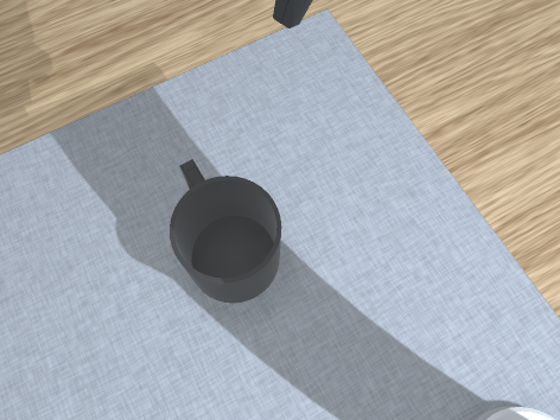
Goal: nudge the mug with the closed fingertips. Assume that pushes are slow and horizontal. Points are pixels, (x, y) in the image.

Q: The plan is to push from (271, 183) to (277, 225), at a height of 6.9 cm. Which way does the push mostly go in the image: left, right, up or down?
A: down

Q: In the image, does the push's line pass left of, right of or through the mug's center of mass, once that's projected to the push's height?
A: Right of it

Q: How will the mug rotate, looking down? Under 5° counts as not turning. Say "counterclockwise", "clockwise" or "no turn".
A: clockwise
